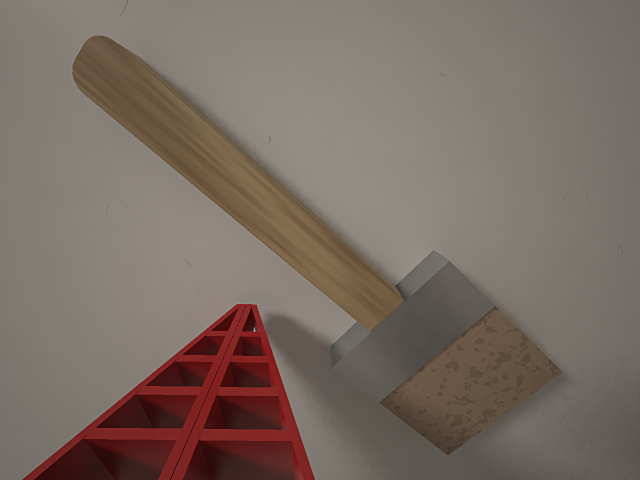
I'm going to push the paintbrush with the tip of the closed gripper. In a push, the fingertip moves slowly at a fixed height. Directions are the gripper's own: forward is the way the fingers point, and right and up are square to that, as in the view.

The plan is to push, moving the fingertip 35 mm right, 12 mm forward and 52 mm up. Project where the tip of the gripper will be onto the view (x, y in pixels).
(342, 179)

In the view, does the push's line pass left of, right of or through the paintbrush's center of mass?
Left of it

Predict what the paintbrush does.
It slides, and turns clockwise by about 25° (seen from above).

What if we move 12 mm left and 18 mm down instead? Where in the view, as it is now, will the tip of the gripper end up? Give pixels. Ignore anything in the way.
(225, 344)

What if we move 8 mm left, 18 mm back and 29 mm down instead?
(225, 402)

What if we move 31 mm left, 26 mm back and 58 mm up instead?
(33, 194)
